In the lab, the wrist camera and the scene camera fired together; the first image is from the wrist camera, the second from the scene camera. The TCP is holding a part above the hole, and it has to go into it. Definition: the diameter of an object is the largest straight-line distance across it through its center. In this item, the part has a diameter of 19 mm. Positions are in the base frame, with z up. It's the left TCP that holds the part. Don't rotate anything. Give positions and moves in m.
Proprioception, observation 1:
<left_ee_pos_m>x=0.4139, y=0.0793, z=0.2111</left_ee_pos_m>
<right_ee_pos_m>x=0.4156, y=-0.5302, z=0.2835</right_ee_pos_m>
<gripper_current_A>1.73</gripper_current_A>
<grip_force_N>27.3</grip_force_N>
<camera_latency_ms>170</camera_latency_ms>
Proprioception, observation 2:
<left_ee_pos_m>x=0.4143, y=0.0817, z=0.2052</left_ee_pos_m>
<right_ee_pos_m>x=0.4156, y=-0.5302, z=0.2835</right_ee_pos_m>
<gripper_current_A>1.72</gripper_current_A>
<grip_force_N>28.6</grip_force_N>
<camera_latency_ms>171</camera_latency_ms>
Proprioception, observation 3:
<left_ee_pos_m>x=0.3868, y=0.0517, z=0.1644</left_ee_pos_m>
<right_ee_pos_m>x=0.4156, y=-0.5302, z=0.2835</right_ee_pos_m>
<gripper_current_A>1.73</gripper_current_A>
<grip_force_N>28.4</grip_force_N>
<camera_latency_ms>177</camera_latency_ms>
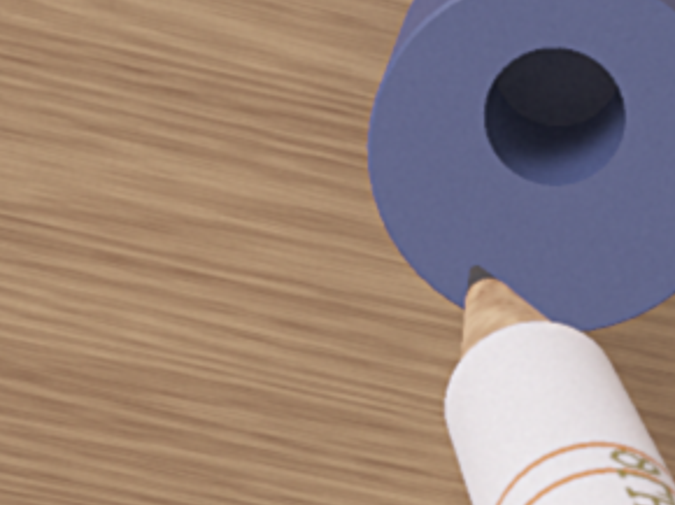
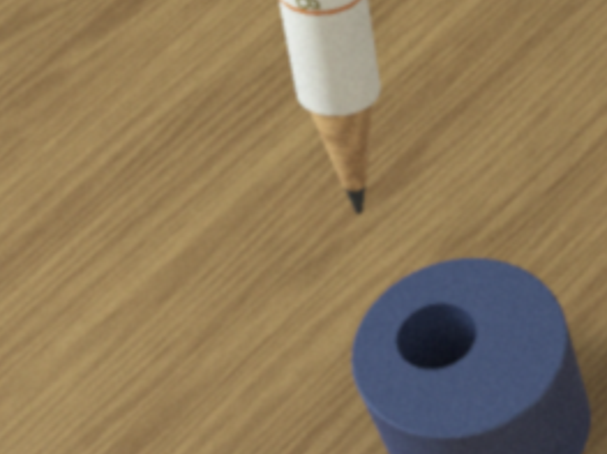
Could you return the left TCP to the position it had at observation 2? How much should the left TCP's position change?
x=0.0275, y=0.0300, z=0.0408

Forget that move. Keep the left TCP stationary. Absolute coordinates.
x=0.3868, y=0.0517, z=0.1644
